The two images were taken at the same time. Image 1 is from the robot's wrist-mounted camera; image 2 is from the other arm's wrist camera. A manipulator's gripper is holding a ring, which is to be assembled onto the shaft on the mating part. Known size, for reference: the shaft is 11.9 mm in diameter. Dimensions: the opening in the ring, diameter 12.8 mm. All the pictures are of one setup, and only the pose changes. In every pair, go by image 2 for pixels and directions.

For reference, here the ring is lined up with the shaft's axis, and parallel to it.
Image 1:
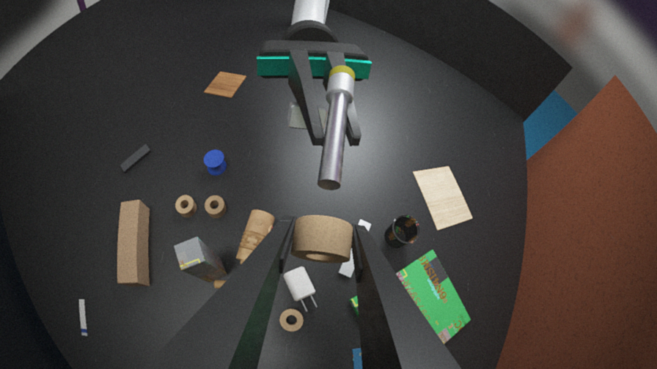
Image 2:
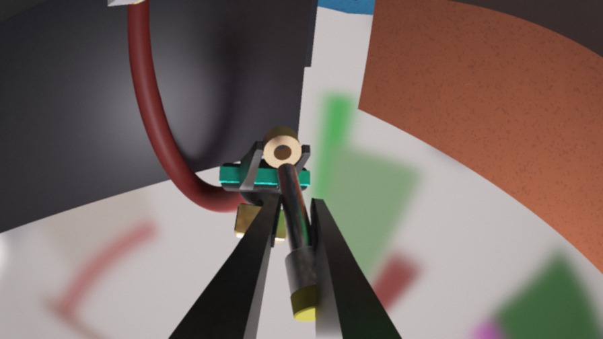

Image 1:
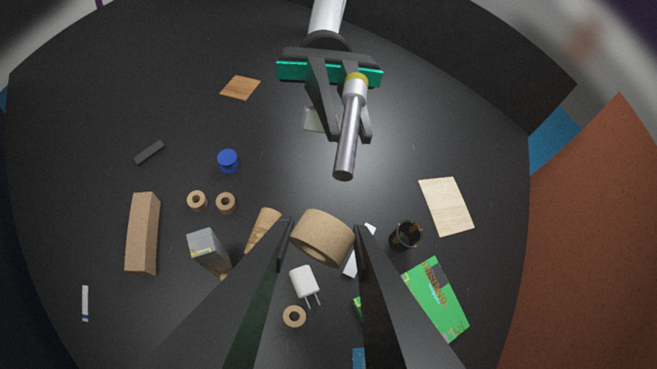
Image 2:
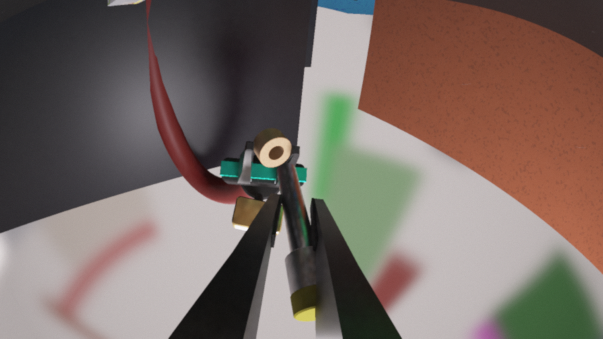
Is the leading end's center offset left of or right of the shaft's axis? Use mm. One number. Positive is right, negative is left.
-4.6
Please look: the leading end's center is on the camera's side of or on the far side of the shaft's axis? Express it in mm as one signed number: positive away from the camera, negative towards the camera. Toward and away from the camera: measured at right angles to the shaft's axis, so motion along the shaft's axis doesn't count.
6.5
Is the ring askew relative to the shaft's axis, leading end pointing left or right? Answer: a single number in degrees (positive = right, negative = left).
19
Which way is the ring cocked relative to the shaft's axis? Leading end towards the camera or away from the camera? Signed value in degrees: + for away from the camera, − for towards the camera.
8
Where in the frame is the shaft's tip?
(286, 170)

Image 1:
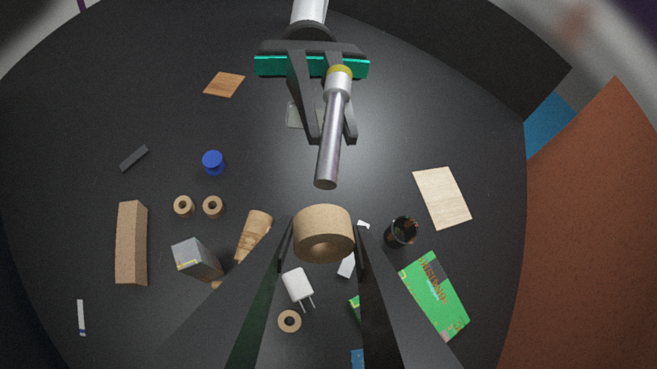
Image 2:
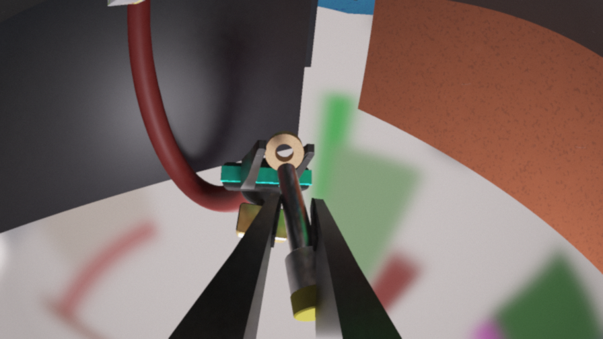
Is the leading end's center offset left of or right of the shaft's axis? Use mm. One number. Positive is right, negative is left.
1.0
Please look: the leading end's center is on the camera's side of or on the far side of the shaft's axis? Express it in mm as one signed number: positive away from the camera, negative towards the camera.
-1.1
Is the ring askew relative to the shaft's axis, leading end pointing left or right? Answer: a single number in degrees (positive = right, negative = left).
-4
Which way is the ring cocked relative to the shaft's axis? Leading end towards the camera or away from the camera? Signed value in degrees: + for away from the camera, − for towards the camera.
-20
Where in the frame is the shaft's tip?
(286, 170)
